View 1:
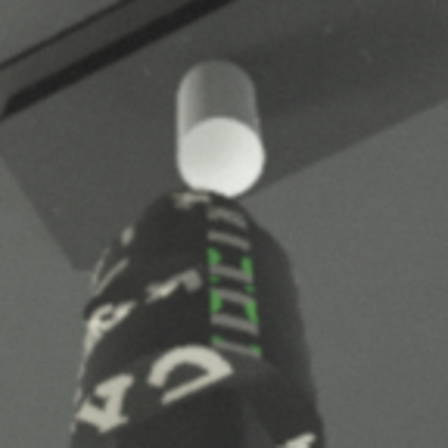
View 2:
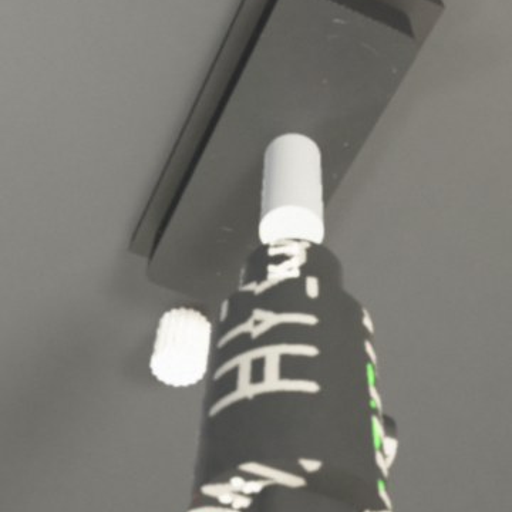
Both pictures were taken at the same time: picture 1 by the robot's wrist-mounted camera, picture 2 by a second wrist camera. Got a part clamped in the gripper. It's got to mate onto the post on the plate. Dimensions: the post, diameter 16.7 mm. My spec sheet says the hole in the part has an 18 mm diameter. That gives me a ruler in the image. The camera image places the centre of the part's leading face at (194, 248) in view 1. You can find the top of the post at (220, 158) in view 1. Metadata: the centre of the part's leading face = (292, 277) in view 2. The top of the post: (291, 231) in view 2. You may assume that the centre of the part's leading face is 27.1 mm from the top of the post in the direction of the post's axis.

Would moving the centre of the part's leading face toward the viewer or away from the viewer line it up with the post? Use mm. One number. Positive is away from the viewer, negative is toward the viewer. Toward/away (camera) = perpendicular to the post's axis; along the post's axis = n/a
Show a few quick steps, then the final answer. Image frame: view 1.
View 1: leading end at (194, 248), post at (220, 158)
View 2: leading end at (292, 277), post at (291, 231)
Let g be the gap along the axis, d the offset away from view 1's camera, and s the offset to the right in view 1
s ≈ -5.4 mm
In view 1 it looks 15.7 mm out along the axis: 0.38 g + 0.92 d + 0.03 s = 15.7
In view 2 it looks 10.4 mm out along the axis: 0.62 g - 0.61 d + 0.5 s = 10.4
Solving: g = 27.1 mm, d = 6.1 mm
Final answer: -6.1
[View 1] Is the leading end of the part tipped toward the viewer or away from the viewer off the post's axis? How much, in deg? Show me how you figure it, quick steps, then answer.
If it were straight, the part would be seen about 27° from end-on
It's seen about 27° from end-on
Its tail end leans 27 - 27 = 0°
Final answer: 0°
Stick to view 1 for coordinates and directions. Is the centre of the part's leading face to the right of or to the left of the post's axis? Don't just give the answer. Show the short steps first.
Leading end at (194, 248), post at (220, 158)
Gap along the axis ≈ 27.1 mm
Pushed straight on, it lands at (194, 186)
Its miss has a component of 27.3 px to the left
Scale that way ≈ 5.06 px/mm
Offset = 27.3 / 5.06 = 5.4 mm
Final answer: Left
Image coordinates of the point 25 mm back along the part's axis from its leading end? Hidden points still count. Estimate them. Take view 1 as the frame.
(196, 318)
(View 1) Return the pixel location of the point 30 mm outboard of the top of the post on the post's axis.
(224, 224)
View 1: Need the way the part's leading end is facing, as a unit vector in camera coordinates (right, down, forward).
[-0.04, -0.44, 0.90]
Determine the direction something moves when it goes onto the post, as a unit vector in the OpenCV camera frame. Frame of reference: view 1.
[-0.03, -0.44, 0.90]
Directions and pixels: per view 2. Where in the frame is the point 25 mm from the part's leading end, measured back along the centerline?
(291, 359)
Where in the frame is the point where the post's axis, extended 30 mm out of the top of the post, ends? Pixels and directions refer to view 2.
(290, 311)
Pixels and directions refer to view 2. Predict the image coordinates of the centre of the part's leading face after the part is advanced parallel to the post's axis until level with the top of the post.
(293, 207)
